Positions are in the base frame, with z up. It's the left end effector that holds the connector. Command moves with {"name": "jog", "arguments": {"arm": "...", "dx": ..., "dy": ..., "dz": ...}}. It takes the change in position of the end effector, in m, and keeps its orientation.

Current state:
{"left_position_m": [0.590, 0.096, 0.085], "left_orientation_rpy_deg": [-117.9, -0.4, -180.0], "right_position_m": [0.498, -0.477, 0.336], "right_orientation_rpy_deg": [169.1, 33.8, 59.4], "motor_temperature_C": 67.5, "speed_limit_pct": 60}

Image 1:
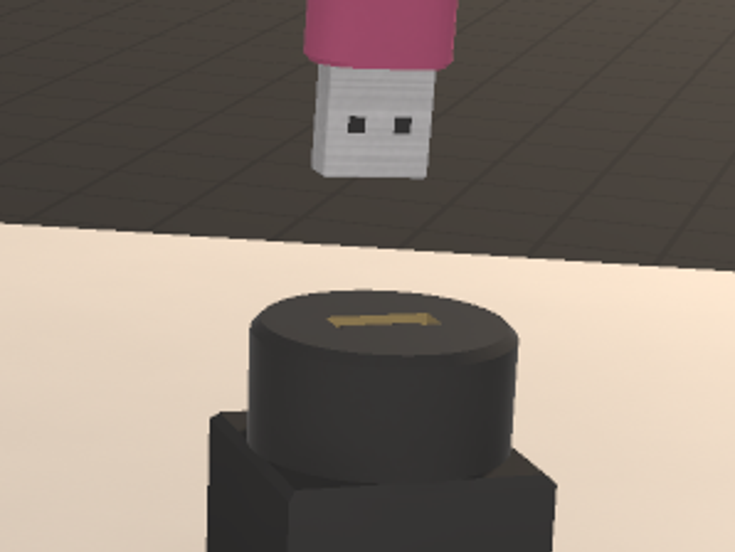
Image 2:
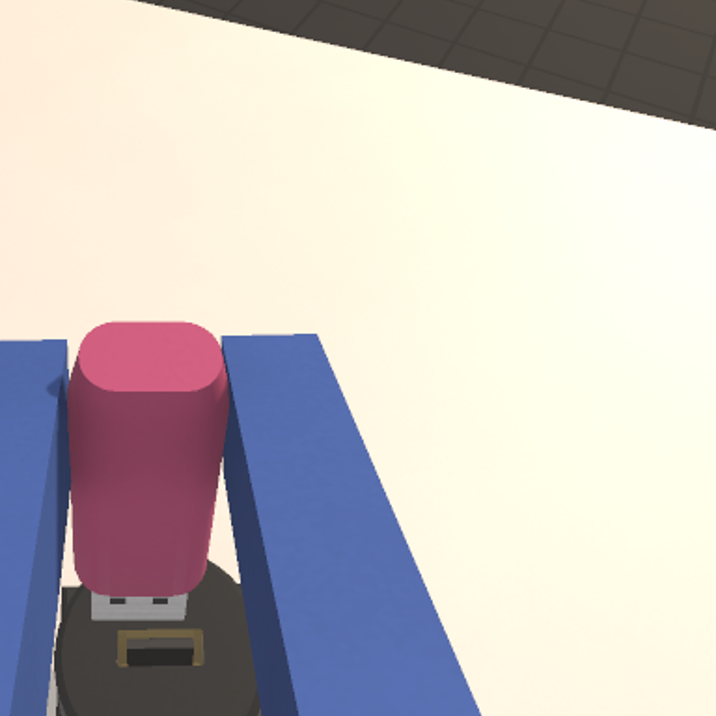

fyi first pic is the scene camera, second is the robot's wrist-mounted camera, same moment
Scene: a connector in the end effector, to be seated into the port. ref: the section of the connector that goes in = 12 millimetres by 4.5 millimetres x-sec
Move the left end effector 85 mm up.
{"name": "jog", "arguments": {"arm": "left", "dx": 0.000, "dy": 0.000, "dz": 0.085}}
